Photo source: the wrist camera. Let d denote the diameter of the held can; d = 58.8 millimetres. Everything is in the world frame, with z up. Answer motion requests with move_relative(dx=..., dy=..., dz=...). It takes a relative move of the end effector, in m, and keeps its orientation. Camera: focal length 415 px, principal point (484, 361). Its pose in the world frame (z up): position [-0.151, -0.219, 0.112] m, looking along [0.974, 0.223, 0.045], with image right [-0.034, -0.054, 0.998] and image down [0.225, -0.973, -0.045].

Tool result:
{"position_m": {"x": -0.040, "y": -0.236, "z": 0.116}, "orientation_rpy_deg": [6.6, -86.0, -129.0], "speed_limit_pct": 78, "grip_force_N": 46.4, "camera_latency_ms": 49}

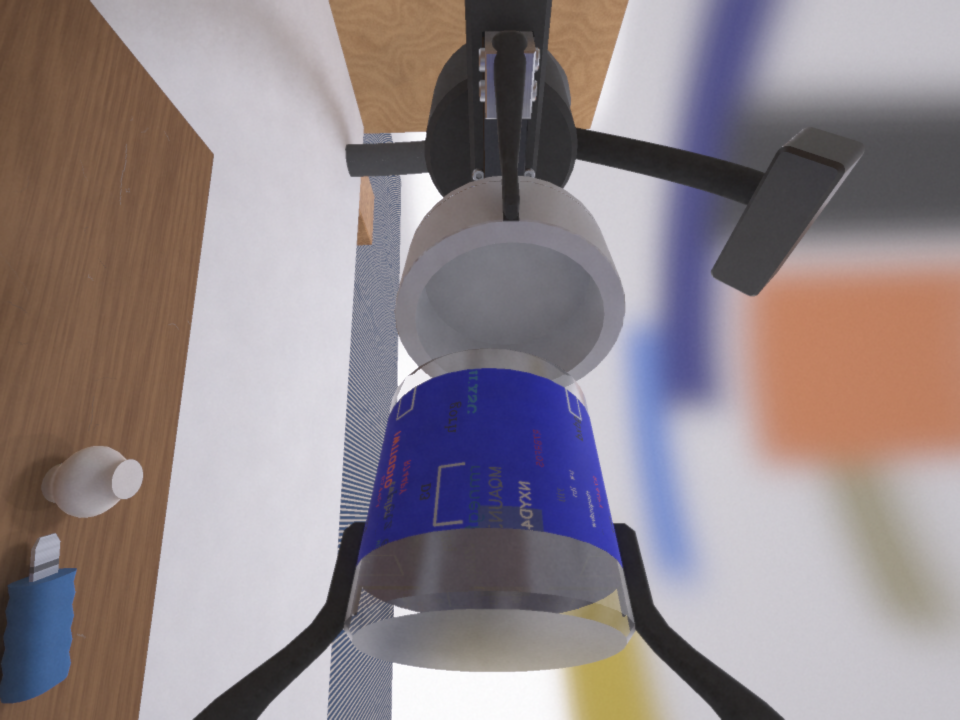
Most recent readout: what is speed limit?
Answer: 78%

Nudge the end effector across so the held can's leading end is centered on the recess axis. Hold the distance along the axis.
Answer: move_relative(dx=-0.013, dy=0.008, dz=0.006)
